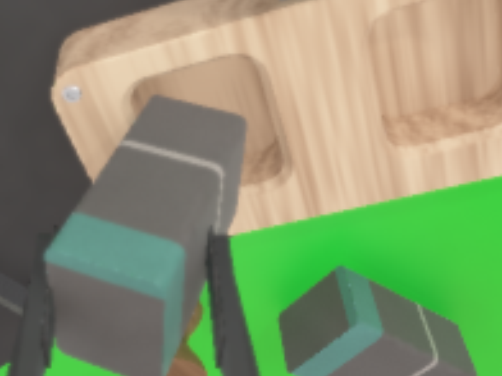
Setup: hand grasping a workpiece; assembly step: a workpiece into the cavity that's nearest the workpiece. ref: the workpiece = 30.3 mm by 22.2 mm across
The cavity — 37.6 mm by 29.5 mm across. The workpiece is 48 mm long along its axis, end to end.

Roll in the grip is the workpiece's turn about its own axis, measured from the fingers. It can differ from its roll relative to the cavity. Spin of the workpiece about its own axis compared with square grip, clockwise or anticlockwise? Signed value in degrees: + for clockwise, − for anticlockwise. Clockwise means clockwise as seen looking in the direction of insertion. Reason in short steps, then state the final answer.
Across its tip, its midline runs from (148, 145) to (241, 170)
Square in the fingers, that would run from (148, 145) to (241, 170)
So it's rolled about 0°
=> 0
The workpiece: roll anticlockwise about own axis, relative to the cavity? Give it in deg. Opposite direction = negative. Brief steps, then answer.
Across its tip, its midline runs from (148, 145) to (241, 170)
Matched to the cavity, that would run from (150, 158) to (240, 157)
So it's rolled about 19° clockwise
=> -19
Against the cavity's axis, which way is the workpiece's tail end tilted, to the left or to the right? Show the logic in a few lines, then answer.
Tip at (194, 157)
30 mm back along its center line: (144, 250)
If it were straight, that would be at (201, 257)
The difference has a component of 56.6 px to the left
At about 5.14 px/mm, that's 56.6 / 5.14 = 11.0 mm
Its tail end leans asin(11.0 / 30) = 22° that way, so its tip points to the right
=> Left
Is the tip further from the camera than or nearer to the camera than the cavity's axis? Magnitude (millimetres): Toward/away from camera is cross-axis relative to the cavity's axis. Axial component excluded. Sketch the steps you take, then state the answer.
Tip at (194, 157), cavity at (210, 138)
Gap along the axis ≈ 5.9 mm
Pushed straight in, it lands at (193, 141)
Its miss has a component of 1.9 px further from the camera
Scale that way ≈ 3.38 px/mm
Offset = 1.9 / 3.38 = 0.6 mm
=> Further, 0.6 mm
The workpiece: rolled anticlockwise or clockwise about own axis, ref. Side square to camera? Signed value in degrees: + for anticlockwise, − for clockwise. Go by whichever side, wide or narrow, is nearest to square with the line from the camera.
18
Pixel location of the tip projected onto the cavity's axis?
(211, 154)
